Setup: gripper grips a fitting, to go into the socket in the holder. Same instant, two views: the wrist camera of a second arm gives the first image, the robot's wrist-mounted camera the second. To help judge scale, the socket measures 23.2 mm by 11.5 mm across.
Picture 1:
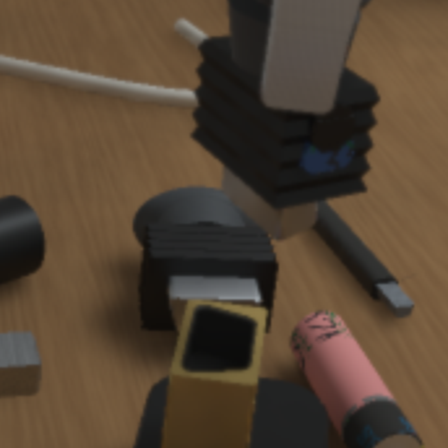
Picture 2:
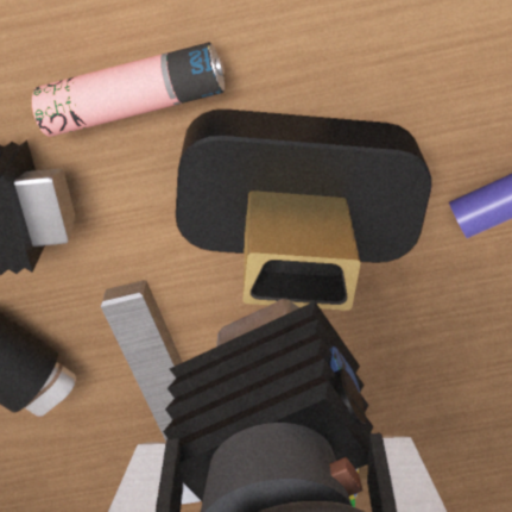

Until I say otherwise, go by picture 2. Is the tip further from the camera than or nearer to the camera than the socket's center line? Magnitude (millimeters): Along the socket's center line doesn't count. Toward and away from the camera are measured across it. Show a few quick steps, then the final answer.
Picture 2: tip at (263, 328), socket at (301, 282)
Picture 1: tip at (270, 211), socket at (221, 339)
Let g be the gap along the axis, d the offset away from picture 2's camera, and s the offset to the right in picture 2
s ≈ -9.0 mm
In picture 2 it looks 8.6 mm out along the axis: 0.65 g + 0.76 d + 0.03 s = 8.6
In picture 1 it looks 24.2 mm out along the axis: 0.86 g - 0.06 d - 0.5 s = 24.2
Solving: g = 22.4 mm, d = -7.5 mm
Final answer: Nearer, 7.5 mm
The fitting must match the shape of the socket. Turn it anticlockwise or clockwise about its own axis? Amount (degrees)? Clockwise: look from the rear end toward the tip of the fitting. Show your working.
Across its tip, its midline runs from (220, 348) to (306, 308)
Matched to the socket, that would run from (213, 327) to (311, 330)
So it's rolled about 35° anticlockwise
Final answer: Clockwise, 35°
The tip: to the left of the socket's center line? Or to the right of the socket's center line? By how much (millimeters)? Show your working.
Tip at (263, 328), socket at (301, 282)
Gap along the axis ≈ 22.3 mm
Pushed straight in, it lands at (262, 260)
Its miss has a component of 37.4 px to the left
Scale that way ≈ 4.14 px/mm
Offset = 37.4 / 4.14 = 9.0 mm
Final answer: Left, 9.0 mm
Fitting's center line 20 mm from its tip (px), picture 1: (281, 113)
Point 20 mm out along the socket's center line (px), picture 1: (233, 241)
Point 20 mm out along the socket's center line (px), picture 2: (306, 344)
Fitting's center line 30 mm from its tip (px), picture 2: (271, 462)
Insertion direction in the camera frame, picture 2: [-0.03, -0.40, 0.92]
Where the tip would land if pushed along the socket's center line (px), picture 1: (256, 316)
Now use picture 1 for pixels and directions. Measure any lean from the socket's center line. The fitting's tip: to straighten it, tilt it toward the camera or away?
Toward, by 3°.
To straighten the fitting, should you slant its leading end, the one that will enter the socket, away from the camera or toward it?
toward
